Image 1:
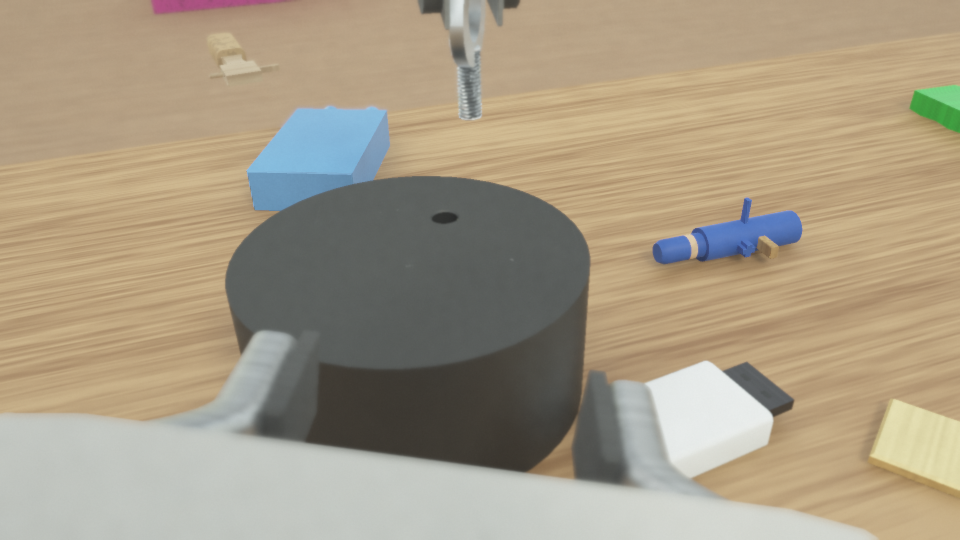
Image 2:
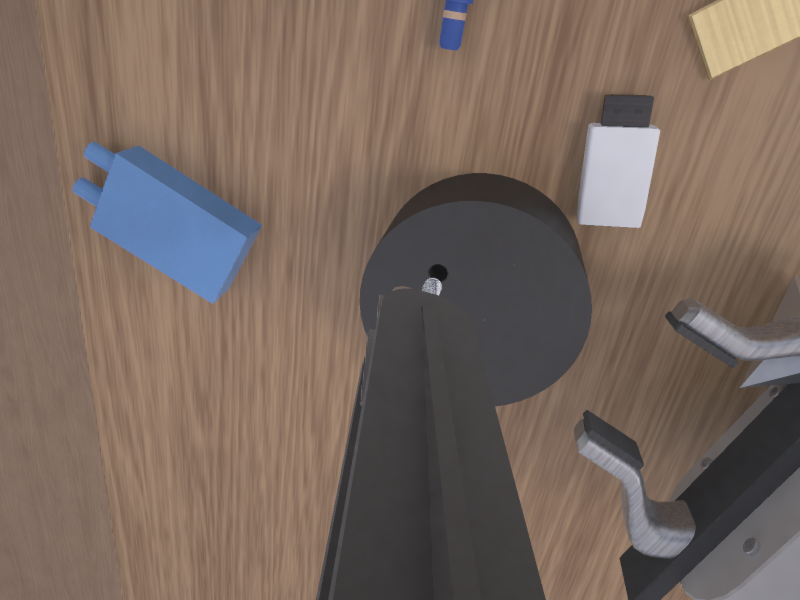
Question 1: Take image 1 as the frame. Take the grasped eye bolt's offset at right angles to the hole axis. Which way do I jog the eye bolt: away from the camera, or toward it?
toward

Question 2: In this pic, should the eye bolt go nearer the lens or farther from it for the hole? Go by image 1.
Nearer

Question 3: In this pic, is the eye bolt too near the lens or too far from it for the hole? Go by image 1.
Too far

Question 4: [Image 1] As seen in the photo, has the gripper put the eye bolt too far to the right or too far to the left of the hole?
It has put it too far to the right.

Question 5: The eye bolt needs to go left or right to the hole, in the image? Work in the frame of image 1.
Left
